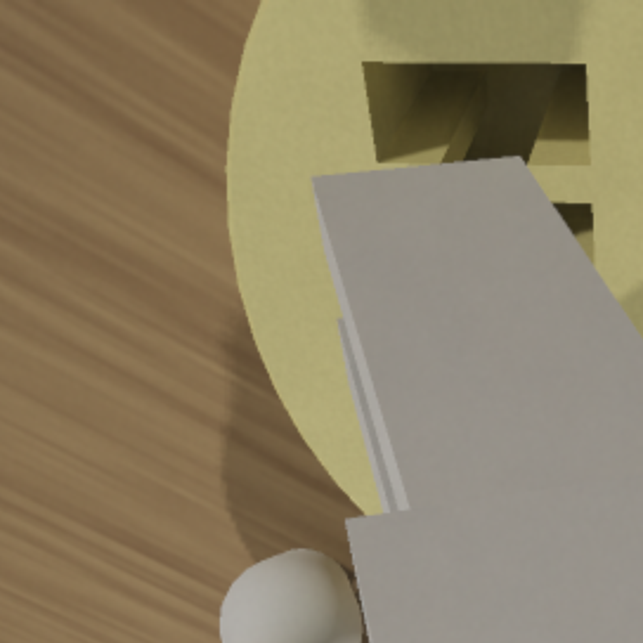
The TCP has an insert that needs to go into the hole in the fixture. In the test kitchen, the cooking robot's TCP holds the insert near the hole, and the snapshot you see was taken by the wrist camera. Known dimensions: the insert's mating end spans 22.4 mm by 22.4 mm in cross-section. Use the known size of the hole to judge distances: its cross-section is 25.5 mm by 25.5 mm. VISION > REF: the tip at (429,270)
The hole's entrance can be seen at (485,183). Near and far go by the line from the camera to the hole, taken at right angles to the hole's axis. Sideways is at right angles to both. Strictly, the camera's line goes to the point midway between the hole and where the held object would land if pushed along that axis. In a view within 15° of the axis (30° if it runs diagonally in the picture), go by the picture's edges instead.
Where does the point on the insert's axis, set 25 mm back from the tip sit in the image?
(468,362)

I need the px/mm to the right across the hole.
8.9

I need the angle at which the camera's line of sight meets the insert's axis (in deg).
21 degrees

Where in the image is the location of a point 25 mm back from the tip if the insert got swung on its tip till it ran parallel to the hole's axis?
(386,370)

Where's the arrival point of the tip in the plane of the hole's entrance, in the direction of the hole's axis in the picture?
(453,217)

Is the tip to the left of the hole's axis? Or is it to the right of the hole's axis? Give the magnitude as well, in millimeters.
Left, 2 mm

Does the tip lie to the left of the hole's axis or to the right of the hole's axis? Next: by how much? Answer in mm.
Left, 2 mm

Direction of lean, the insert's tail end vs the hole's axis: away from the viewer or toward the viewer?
Toward

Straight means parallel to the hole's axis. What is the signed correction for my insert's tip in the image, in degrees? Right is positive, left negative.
16°

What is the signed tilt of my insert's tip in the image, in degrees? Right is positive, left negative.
-16°

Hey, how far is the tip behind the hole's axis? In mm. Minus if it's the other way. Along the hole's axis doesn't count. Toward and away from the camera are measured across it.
6

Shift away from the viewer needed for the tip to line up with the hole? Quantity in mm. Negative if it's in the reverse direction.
-6
